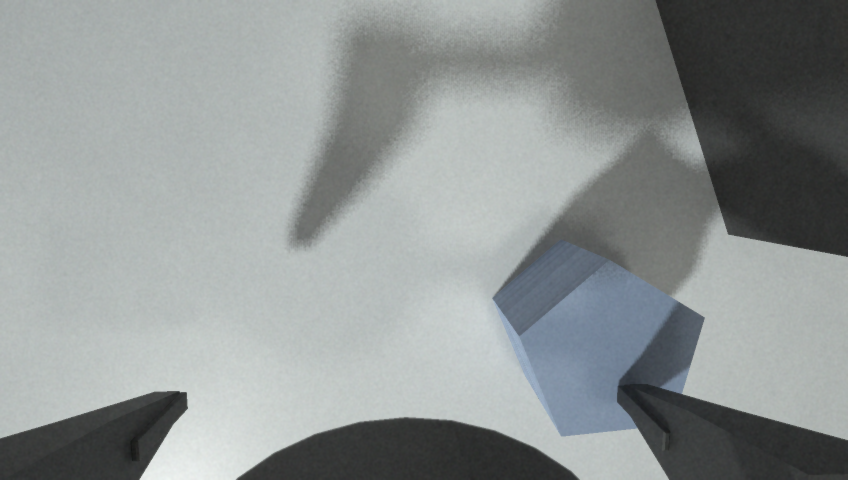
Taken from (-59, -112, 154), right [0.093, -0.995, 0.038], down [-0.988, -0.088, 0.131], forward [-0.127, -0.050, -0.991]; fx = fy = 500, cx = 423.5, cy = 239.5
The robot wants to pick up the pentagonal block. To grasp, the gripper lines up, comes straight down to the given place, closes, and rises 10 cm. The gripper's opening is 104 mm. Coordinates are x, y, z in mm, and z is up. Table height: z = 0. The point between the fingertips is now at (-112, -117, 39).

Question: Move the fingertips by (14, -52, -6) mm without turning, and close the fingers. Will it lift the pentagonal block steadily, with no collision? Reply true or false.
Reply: true

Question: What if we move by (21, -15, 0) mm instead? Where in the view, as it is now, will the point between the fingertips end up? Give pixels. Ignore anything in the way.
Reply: (476, 317)

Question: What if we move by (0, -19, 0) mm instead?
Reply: (485, 402)
